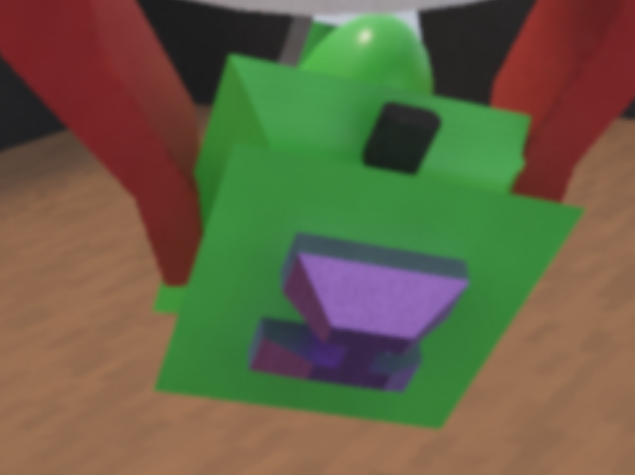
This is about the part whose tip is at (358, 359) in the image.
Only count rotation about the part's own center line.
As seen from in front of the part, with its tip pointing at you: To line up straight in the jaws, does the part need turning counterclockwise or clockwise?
counterclockwise

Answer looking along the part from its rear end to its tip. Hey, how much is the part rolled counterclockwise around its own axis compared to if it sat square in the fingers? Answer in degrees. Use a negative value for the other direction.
19

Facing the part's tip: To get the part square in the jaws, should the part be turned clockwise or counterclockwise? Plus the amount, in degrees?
counterclockwise, 19 degrees

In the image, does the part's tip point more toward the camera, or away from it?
toward
